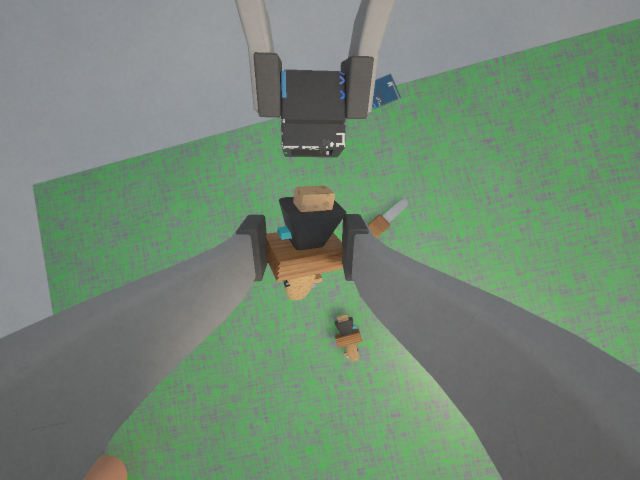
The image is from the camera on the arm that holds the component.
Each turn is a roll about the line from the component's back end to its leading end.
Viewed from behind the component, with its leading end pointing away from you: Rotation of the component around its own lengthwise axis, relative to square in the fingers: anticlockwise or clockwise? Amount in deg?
clockwise, 25 degrees
